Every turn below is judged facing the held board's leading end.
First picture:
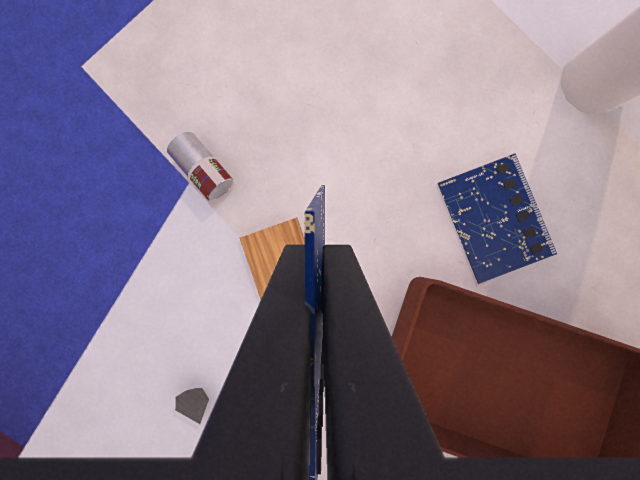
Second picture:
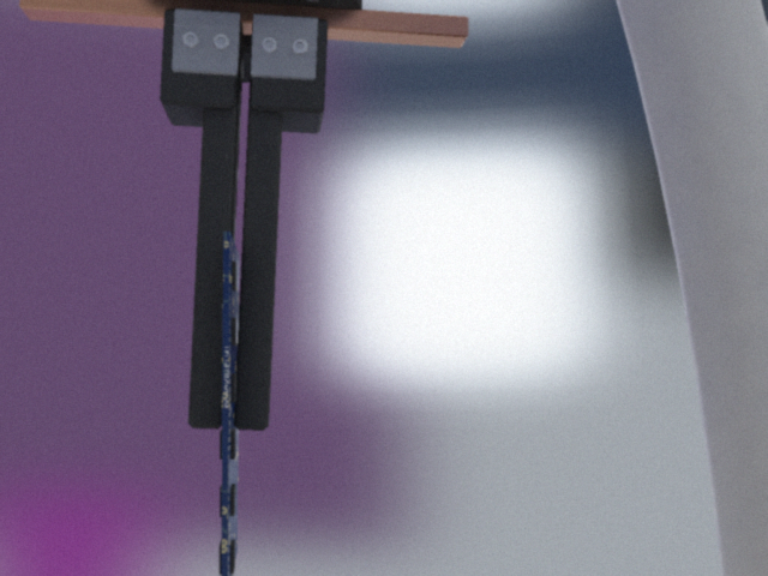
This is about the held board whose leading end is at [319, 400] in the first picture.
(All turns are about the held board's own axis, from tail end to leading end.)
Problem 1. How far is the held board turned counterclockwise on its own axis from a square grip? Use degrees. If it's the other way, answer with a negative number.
2
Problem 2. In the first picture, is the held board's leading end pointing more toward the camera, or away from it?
away
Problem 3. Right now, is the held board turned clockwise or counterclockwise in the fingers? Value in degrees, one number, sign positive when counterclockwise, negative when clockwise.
2
